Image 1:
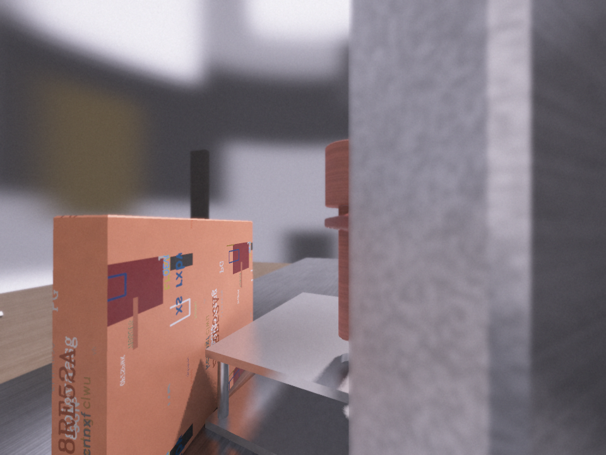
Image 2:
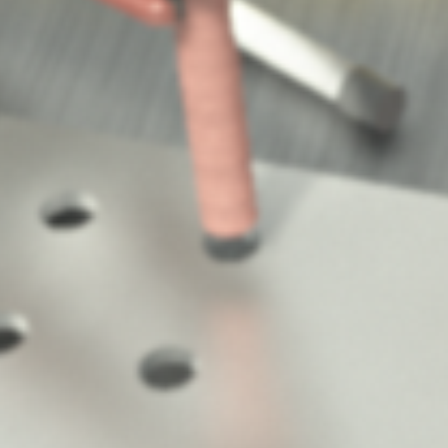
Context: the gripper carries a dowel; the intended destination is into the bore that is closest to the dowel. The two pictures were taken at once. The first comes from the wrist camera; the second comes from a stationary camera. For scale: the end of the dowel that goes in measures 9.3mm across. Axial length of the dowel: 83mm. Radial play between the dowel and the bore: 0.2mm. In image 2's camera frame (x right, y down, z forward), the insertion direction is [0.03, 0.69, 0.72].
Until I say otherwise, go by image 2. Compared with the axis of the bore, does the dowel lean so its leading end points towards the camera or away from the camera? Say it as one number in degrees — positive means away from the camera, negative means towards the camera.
0.3

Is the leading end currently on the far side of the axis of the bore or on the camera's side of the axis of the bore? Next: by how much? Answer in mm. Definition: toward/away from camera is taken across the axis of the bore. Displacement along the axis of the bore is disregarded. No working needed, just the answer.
Camera's side, 3 mm
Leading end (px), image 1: (349, 336)
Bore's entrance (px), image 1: (350, 359)
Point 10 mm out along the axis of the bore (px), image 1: (350, 335)
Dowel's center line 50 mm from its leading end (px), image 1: (349, 222)
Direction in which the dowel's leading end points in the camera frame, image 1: [0.00, 1.00, -0.02]
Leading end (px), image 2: (230, 219)
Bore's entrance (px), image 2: (231, 242)
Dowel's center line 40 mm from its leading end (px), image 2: (204, 31)
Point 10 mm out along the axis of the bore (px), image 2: (226, 199)
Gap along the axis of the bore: 8 mm
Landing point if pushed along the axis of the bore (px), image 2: (234, 254)
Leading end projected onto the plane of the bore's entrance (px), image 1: (349, 355)

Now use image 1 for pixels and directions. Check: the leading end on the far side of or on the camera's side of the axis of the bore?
Far side
